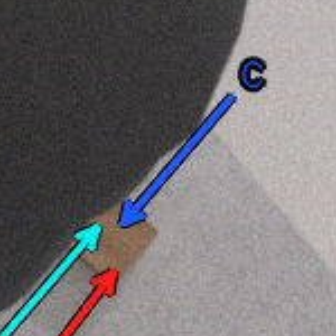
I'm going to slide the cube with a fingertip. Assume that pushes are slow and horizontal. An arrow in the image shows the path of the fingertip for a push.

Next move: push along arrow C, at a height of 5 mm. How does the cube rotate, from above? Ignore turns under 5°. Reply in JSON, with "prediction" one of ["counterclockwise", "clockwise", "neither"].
{"prediction": "neither"}
